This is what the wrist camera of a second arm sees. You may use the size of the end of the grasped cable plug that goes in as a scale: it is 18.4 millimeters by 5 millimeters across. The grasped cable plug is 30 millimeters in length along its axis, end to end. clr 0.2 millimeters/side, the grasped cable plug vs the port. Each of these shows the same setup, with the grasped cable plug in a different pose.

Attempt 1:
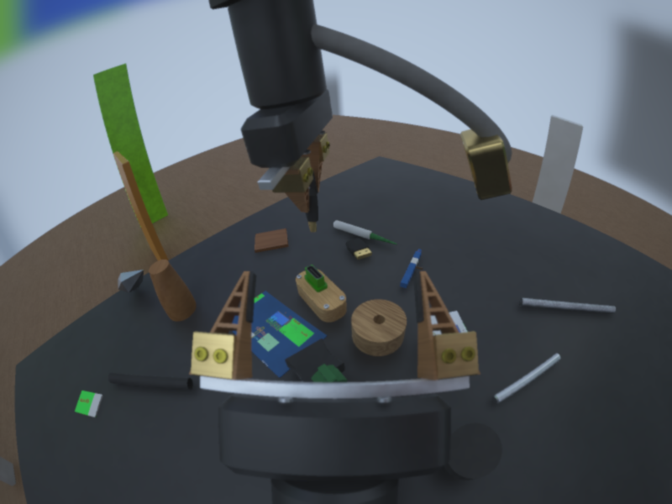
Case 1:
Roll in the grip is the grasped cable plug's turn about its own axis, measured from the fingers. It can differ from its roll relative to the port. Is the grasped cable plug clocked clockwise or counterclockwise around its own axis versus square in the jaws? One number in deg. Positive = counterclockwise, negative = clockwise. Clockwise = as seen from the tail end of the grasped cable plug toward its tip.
+26

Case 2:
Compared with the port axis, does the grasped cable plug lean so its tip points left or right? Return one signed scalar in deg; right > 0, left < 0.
-5

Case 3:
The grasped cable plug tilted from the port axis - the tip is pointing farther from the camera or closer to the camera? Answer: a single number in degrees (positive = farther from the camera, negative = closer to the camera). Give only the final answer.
-7

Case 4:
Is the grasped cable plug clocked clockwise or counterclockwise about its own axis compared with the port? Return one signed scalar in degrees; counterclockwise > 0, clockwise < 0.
-22

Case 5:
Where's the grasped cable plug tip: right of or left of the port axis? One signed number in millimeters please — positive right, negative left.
+3.6

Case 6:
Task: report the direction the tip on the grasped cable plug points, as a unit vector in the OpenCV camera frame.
[0.00, 0.87, 0.50]

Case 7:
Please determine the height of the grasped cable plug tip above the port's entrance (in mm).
45.2 mm

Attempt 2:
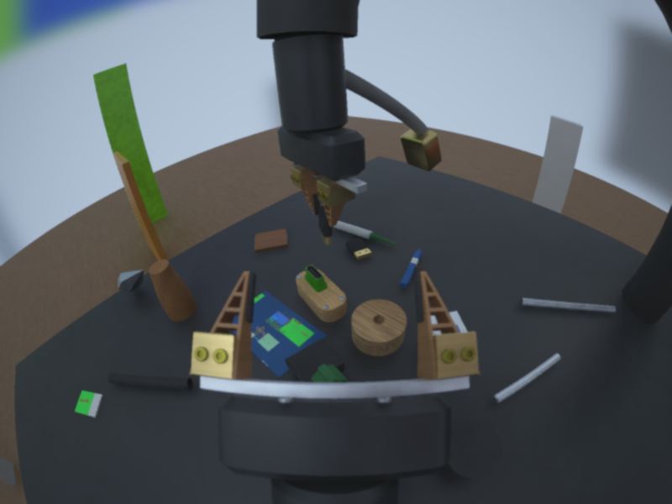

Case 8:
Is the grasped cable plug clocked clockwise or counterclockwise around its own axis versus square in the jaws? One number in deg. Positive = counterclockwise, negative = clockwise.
-18

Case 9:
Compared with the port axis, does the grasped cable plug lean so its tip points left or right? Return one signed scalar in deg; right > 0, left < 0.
-3

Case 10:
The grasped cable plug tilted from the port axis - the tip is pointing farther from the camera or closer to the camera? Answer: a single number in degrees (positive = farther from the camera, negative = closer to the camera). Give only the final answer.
+5

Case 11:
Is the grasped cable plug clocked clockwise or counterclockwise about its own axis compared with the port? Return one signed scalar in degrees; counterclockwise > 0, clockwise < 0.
-18

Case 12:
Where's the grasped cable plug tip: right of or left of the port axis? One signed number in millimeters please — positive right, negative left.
+14.0

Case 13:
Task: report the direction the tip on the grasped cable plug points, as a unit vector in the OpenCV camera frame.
[0.00, 0.74, 0.67]

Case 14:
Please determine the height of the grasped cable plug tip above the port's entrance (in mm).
18.2 mm

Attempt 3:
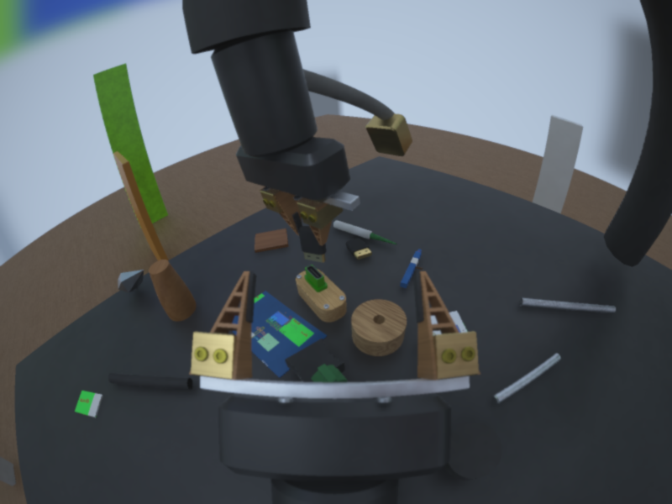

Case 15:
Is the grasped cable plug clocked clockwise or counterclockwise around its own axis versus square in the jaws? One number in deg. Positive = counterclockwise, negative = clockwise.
+21

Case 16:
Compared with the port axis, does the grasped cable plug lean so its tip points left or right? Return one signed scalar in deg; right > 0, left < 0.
0

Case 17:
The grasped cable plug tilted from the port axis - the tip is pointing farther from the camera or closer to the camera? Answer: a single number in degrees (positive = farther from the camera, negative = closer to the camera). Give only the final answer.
0

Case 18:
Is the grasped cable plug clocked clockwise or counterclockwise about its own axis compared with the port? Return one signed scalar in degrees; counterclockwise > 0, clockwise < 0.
+35

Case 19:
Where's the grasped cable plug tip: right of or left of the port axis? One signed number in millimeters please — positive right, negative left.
+2.3

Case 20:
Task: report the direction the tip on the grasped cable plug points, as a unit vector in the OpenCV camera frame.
[0.07, 0.79, 0.61]

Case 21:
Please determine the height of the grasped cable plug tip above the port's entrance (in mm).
18.1 mm

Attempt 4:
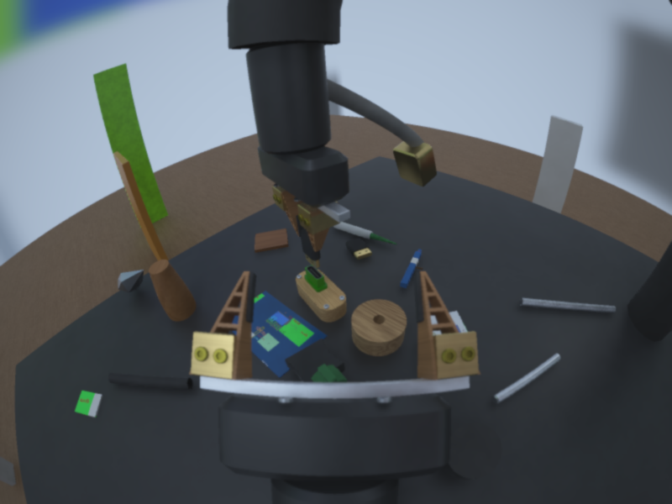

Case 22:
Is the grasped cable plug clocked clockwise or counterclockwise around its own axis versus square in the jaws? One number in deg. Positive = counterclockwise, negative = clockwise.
0

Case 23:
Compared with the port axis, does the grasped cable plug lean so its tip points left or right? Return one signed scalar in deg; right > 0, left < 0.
0

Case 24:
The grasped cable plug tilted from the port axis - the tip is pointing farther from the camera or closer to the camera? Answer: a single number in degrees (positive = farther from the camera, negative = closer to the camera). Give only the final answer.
0

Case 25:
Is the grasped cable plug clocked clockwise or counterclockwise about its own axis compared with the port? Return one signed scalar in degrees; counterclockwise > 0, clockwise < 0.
0

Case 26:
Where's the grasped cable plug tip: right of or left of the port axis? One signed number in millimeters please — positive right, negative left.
0.0

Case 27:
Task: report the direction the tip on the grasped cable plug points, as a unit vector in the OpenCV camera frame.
[0.07, 0.79, 0.61]

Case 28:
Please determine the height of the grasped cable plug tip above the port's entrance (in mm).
11.1 mm

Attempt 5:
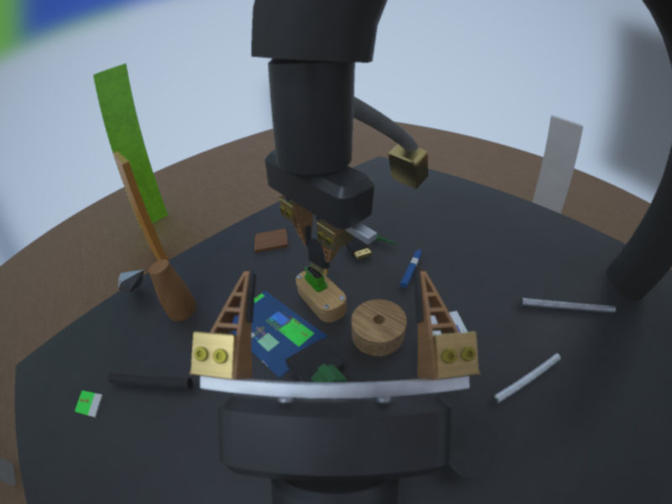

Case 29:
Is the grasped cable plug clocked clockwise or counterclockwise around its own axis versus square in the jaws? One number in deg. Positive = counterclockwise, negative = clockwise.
+6

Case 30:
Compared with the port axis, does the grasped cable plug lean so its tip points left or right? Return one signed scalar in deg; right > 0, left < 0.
-3

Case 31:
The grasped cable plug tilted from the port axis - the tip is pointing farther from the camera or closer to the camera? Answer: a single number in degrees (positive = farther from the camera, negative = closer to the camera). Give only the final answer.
+7

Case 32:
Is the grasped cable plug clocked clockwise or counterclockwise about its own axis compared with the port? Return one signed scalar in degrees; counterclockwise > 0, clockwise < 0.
+16

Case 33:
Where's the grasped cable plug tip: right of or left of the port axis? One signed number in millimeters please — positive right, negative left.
+4.9

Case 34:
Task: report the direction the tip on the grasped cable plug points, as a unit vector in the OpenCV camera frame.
[-0.01, 0.72, 0.69]

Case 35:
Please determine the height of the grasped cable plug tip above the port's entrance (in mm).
2.0 mm

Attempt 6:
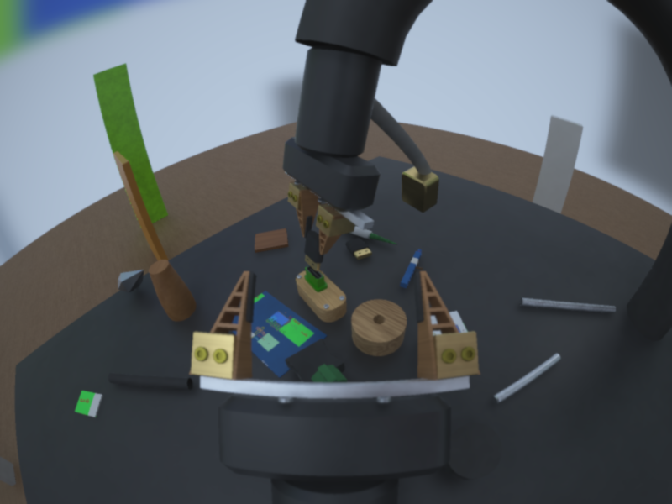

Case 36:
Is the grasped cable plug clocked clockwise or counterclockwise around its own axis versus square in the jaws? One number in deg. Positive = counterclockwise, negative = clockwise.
+3

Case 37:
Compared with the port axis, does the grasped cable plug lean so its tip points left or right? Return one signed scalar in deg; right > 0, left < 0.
-13

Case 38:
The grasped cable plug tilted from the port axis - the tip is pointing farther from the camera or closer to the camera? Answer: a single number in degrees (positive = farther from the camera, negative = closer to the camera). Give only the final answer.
-1

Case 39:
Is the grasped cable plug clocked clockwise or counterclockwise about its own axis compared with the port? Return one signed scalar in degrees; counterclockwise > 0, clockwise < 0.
+4

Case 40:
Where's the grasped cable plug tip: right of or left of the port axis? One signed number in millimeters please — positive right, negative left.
-1.0

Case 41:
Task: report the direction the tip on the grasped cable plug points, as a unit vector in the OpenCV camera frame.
[-0.16, 0.81, 0.56]

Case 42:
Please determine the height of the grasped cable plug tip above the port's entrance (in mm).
7.2 mm

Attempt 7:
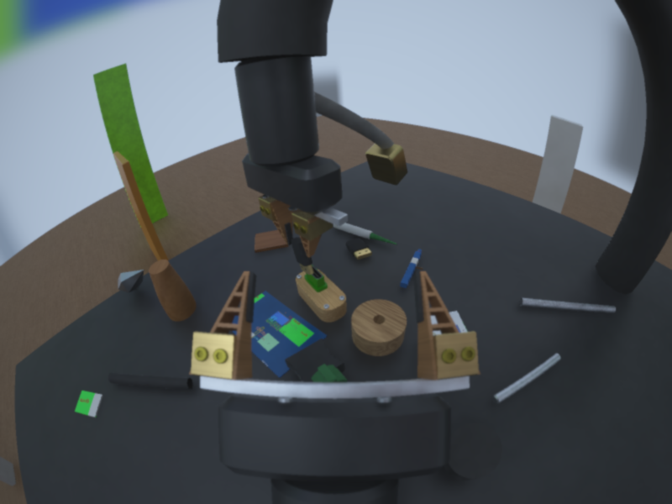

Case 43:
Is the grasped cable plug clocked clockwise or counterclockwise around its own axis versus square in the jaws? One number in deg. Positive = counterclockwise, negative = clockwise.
-13

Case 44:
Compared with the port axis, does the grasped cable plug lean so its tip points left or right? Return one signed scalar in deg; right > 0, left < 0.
+7

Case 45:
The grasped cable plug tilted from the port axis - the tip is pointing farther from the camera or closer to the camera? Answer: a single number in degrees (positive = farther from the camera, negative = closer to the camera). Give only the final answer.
-16

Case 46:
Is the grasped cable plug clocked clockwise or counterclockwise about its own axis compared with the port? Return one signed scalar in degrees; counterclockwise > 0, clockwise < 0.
-1

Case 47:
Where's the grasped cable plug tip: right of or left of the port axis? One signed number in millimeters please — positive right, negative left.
-5.8

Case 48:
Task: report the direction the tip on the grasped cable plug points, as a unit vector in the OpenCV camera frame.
[0.24, 0.90, 0.38]

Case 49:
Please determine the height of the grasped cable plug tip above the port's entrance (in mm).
4.5 mm

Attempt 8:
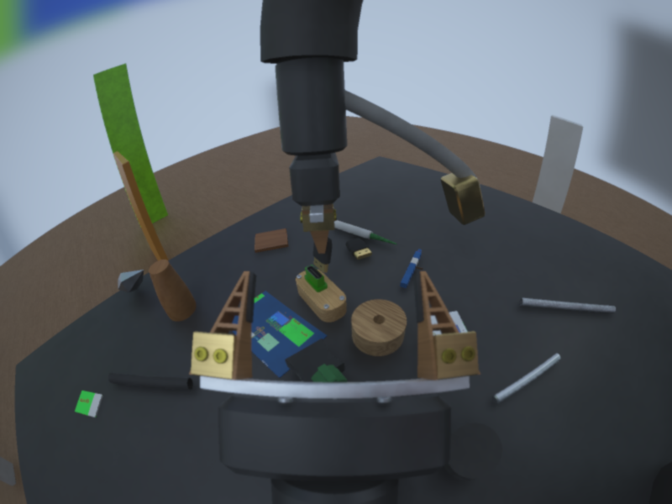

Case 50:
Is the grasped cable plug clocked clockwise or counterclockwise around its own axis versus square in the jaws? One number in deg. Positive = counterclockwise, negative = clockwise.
+32

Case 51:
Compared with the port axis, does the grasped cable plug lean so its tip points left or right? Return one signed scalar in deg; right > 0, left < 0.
-11

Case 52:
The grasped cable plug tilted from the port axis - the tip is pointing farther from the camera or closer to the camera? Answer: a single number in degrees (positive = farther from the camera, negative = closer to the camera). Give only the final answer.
-9

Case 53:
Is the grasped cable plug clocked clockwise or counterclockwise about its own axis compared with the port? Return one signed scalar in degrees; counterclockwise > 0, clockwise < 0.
0

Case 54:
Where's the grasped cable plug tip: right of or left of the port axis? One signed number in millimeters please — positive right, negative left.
+6.1

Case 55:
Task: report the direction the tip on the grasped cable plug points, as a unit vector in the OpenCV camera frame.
[-0.11, 0.89, 0.45]

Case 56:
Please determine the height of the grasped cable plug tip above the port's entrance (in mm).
1.8 mm
